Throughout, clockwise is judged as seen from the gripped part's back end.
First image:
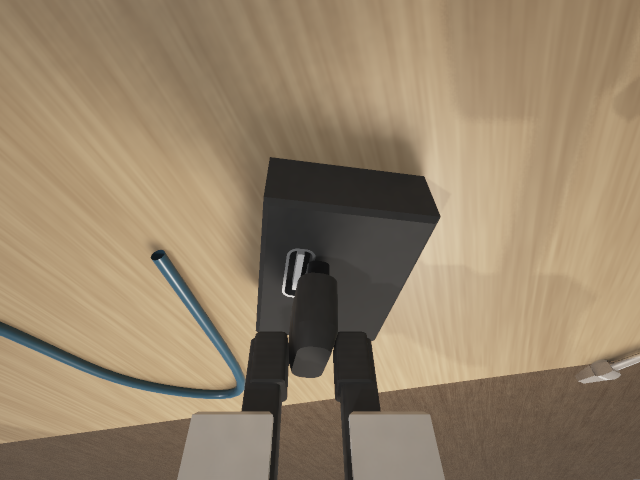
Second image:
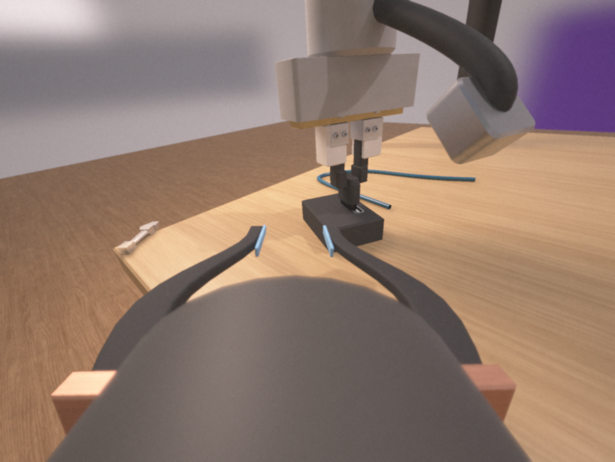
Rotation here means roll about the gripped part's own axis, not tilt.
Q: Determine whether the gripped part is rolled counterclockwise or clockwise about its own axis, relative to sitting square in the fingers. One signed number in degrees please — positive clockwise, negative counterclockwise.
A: 9
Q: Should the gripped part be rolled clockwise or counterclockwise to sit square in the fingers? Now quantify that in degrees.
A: 9 deg counterclockwise
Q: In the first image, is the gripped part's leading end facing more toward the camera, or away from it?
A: Away
